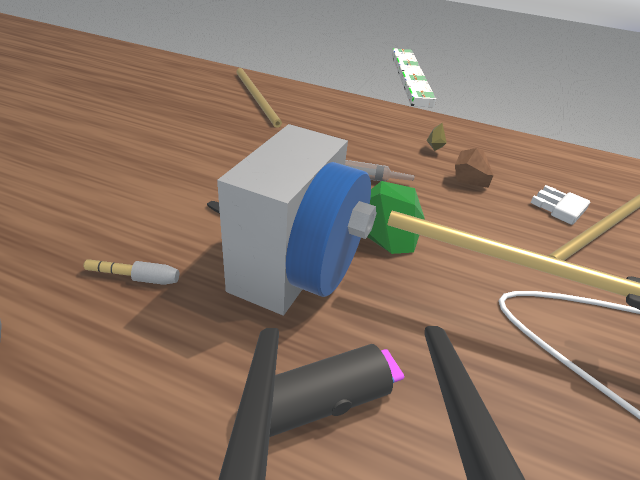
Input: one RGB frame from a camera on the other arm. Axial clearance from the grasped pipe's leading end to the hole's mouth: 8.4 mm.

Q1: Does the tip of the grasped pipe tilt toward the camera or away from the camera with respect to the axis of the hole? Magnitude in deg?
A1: Toward, 5°
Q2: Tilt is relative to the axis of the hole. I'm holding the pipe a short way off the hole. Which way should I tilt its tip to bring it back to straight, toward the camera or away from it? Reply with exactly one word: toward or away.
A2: away
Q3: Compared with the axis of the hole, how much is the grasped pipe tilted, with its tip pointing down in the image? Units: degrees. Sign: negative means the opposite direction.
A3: 1
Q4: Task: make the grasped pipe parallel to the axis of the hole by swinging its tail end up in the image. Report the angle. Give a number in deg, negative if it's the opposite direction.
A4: -1
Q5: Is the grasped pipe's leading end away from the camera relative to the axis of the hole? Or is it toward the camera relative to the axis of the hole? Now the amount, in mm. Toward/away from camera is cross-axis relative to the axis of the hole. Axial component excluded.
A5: Unclear from this view: probably between 2.0 mm toward and 9.0 mm away. I'd look again from closer, or from another side.
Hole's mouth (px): [370, 222]
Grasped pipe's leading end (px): [389, 217]
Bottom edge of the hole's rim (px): [367, 231]
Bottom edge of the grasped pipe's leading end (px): [387, 225]
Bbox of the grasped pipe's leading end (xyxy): [387, 210, 392, 225]
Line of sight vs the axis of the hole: 79°
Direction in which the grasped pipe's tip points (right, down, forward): [-0.93, -0.30, 0.21]
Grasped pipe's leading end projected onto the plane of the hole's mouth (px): [375, 213]
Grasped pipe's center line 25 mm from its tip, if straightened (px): [434, 232]
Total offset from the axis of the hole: 7.6 mm
